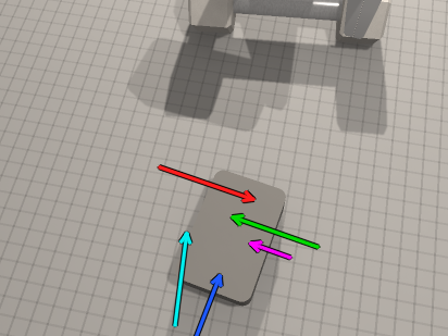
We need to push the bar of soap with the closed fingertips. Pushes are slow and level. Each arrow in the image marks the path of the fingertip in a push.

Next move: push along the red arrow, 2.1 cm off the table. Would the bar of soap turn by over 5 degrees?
Yes
